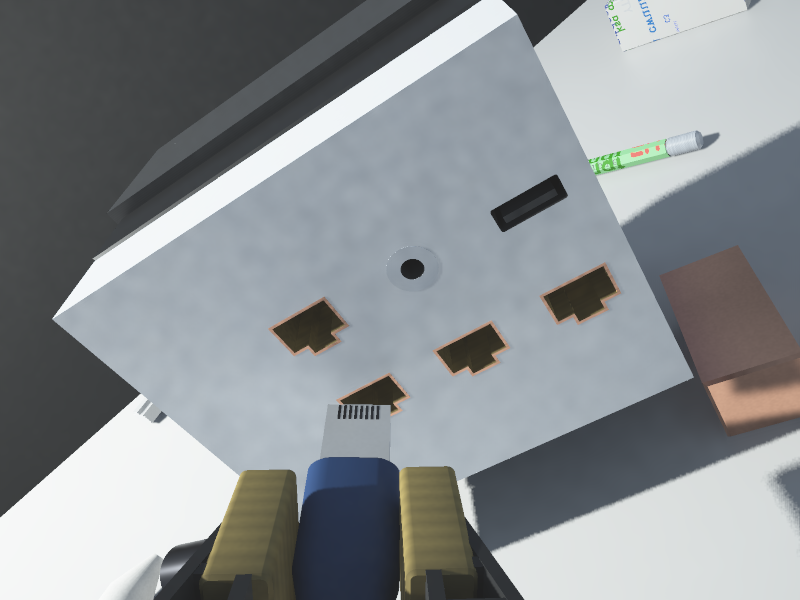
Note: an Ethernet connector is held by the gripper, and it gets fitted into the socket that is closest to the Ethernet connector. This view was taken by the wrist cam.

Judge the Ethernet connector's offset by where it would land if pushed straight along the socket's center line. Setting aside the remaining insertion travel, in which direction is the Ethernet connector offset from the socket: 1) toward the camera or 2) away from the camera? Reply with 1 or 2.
1
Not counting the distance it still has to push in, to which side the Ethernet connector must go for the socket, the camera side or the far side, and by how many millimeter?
To the far side, 3.5 mm.
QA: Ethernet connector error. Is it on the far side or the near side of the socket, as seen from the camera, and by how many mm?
Near side, 3.5 mm
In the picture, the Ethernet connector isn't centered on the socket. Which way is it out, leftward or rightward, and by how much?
Leftward, 2.6 mm
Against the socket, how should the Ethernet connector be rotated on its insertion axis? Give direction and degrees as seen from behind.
Anticlockwise 33°
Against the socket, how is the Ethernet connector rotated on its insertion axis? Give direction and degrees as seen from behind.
Clockwise 33°
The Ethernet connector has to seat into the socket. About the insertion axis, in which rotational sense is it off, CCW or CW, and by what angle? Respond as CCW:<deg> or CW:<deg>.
CW:33
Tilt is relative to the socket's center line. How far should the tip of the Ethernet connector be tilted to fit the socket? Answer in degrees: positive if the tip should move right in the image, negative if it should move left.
-2°
